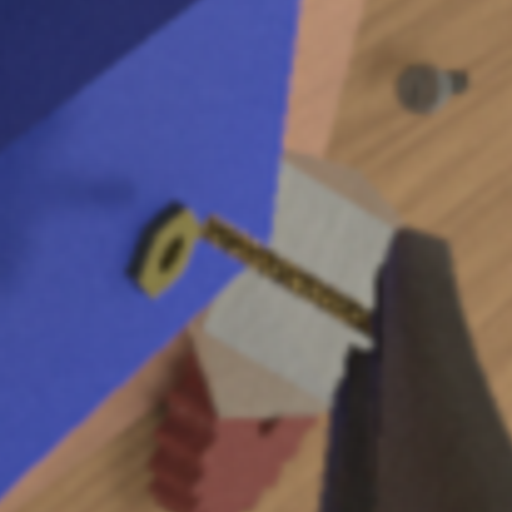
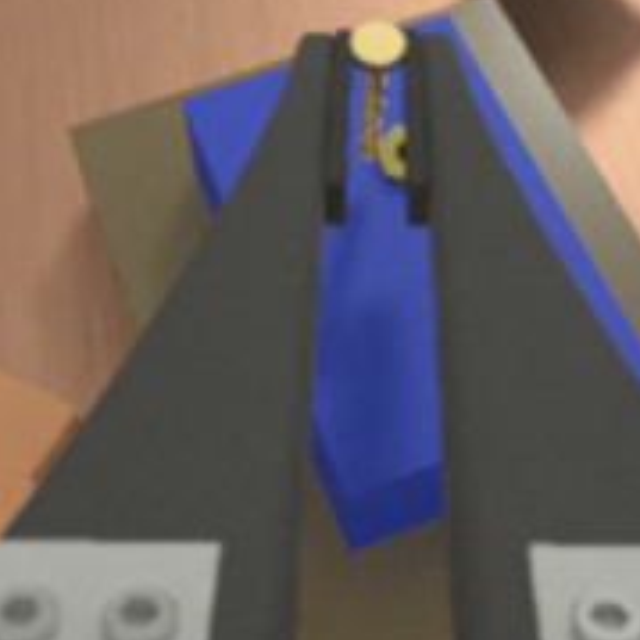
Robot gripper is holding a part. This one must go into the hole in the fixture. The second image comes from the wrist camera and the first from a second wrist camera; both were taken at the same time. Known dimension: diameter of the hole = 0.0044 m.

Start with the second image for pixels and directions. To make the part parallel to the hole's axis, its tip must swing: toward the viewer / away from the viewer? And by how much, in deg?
0 degrees
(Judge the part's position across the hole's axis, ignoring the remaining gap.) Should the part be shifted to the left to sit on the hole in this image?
No
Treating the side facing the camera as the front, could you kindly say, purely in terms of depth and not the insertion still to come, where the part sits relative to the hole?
In front of it
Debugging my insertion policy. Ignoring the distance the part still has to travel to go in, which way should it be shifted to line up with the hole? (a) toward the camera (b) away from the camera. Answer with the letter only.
b
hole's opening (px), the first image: (171, 254)
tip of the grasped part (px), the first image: (206, 225)
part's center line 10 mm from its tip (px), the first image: (287, 274)
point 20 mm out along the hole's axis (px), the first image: (334, 343)
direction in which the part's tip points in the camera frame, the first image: [-0.82, -0.50, 0.27]
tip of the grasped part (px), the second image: (369, 153)
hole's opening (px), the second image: (409, 151)
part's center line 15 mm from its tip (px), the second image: (373, 91)
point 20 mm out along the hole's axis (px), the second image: (412, 69)
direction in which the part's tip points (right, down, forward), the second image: [-0.04, 0.60, 0.80]
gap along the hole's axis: 4 mm
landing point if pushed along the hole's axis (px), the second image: (369, 169)
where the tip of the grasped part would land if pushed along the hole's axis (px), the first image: (171, 207)
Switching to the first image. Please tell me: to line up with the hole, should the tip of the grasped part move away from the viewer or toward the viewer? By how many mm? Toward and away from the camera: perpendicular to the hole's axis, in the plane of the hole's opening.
5 mm away
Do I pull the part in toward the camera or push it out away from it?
Push it out away from the camera, 5 mm.
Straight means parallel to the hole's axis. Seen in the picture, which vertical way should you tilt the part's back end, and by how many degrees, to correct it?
Up, 2°
